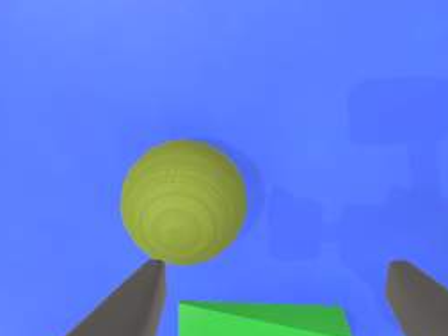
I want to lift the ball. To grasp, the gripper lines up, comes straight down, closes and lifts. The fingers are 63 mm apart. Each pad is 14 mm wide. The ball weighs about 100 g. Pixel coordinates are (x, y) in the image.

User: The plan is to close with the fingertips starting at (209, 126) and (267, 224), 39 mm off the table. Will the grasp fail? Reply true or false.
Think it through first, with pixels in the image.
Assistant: Way in: clear.
The fingers overlap it by 15 mm from their tips.
They meet a corner or a slope.
That's too steep for friction to hold.
Answer: true
